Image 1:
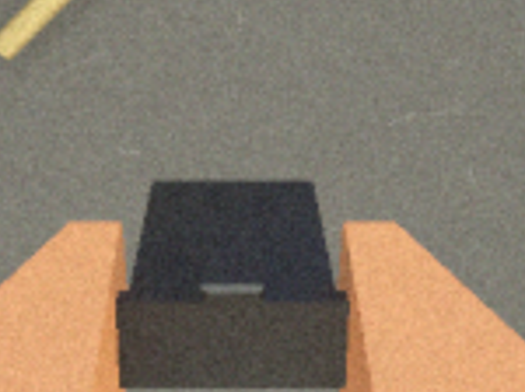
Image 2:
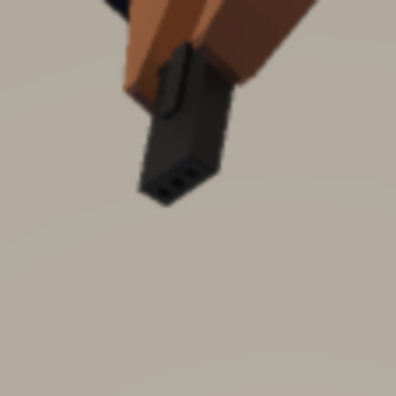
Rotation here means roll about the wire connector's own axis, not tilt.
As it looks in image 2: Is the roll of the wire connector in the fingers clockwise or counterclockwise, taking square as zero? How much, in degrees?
0 degrees

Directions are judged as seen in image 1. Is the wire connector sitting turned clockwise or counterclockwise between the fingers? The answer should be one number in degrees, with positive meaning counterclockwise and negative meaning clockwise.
0

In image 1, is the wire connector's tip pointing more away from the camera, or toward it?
away
